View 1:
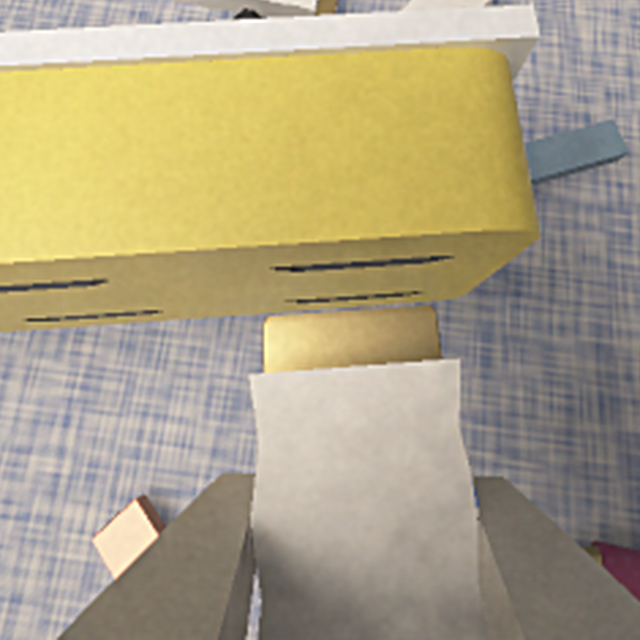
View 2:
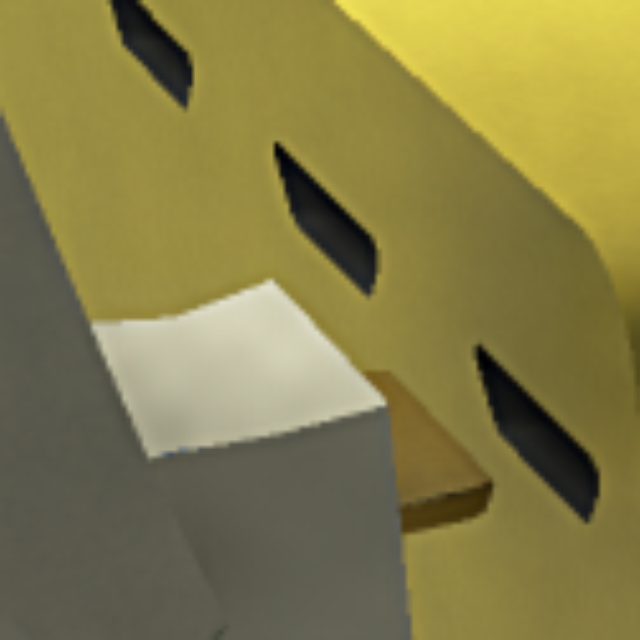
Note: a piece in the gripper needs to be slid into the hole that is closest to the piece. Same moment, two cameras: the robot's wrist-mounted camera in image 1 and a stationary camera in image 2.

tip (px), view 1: (349, 311)
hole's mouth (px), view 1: (362, 264)
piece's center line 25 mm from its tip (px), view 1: (366, 572)
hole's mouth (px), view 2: (538, 439)
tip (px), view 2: (443, 447)
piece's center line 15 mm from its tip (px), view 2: (194, 504)
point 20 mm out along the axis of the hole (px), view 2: (207, 515)
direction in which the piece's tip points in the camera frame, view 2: [0.88, -0.17, 0.44]
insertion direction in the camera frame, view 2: [0.88, -0.17, 0.44]
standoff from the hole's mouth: 5.2 mm
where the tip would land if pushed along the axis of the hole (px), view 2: (527, 427)
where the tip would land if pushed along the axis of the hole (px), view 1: (346, 265)

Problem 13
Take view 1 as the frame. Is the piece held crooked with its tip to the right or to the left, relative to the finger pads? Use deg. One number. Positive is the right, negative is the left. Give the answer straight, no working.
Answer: -5

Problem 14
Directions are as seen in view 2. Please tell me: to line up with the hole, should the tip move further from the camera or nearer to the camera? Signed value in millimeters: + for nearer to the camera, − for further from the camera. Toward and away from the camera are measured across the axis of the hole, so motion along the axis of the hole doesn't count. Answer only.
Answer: +1.8
